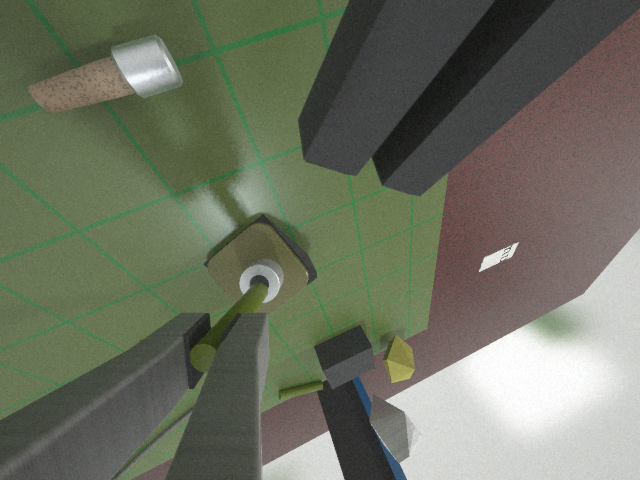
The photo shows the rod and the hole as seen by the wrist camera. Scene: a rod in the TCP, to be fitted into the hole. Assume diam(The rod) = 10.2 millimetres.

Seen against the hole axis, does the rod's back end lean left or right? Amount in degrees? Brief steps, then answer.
Leading end at [259, 291]
50 mm back along its center line: [214, 346]
If it were straight, that would be at [221, 346]
The difference has a component of 6.7 px left
At about 2.88 px/mm, that's 6.7 / 2.88 = 2.3 mm
Its back end leans asin(2.3 / 50) = 3° that way, so its leading end points right
Final answer: 3° left

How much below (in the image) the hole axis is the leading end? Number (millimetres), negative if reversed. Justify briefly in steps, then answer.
Leading end at [259, 291], hole at [259, 284]
Gap along the axis ≈ 0.4 mm
Pushed straight in, it lands at [259, 291]
Its miss has a component of 6.7 px toward the bottom of the picture
Scale that way ≈ 1.71 px/mm
Offset = 6.7 / 1.71 = 3.9 mm
Final answer: 3.9

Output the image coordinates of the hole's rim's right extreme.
[269, 284]

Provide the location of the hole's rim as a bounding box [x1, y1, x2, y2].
[249, 274, 269, 293]

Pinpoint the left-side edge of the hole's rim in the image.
[249, 284]

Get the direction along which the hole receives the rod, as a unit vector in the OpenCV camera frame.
[0.01, -0.17, 0.99]

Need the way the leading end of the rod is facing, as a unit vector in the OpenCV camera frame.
[0.06, -0.17, 0.98]

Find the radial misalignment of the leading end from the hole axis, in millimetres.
3.9
